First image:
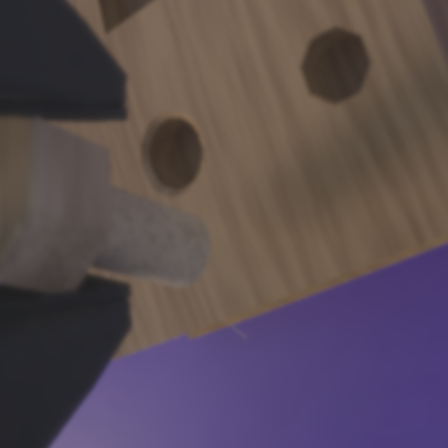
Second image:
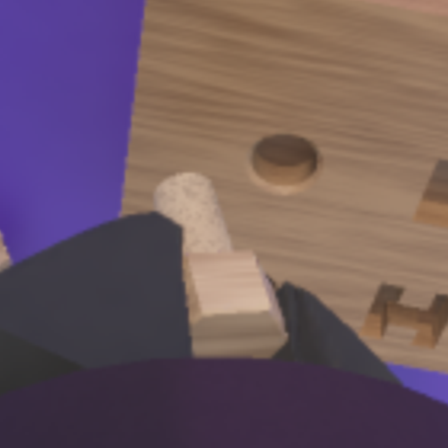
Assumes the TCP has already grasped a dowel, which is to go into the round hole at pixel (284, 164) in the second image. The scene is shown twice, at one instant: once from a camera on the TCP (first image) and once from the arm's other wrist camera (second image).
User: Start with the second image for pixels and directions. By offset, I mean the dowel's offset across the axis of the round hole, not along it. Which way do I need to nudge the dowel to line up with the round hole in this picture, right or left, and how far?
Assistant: Right, 17 mm

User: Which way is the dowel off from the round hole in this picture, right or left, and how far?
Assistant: Left, 17 mm

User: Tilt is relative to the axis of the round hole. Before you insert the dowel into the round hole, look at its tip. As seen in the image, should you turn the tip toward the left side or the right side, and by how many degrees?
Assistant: The right side, 18 degrees

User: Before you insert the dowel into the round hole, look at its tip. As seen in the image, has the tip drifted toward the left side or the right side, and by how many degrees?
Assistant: The left side, 18 degrees

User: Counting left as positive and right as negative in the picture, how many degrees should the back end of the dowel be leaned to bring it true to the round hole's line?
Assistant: 18°

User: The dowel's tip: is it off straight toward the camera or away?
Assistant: Toward, by 3°.

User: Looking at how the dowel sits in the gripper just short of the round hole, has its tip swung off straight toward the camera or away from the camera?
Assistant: Its tip has swung 3° toward the camera.

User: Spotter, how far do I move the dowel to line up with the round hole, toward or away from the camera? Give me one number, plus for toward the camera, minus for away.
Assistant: +2 mm

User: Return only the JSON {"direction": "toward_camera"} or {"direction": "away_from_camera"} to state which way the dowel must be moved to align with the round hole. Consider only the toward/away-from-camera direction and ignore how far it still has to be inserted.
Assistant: {"direction": "toward_camera"}
